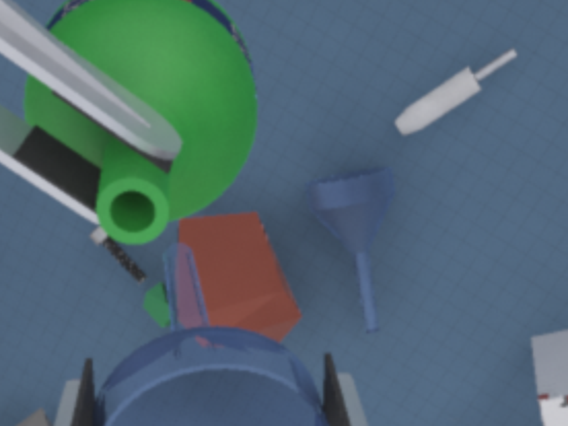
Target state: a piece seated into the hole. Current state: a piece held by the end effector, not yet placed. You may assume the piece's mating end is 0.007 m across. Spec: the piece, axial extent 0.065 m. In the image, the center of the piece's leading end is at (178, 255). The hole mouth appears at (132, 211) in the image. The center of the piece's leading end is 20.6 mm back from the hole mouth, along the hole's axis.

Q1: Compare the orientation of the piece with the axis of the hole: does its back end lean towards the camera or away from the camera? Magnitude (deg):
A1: 2 deg towards
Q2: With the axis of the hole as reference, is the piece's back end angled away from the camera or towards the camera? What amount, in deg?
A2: 2 deg towards
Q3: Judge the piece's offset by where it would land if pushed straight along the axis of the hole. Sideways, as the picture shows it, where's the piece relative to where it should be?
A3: Too far right
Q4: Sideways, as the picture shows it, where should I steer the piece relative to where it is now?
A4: Further left
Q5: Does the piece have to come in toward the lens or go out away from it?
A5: out
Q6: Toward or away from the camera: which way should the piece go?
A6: Away from the camera
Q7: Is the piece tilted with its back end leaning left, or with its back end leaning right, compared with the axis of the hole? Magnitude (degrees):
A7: 5 deg right
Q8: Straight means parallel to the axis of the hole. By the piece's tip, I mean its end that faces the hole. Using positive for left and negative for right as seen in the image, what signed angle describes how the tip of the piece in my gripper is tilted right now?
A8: 5°
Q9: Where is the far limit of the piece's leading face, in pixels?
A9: (177, 268)
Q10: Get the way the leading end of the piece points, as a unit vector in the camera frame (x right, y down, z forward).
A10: [-0.11, -0.60, 0.79]
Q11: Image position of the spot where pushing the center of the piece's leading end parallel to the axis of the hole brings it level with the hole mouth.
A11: (178, 207)
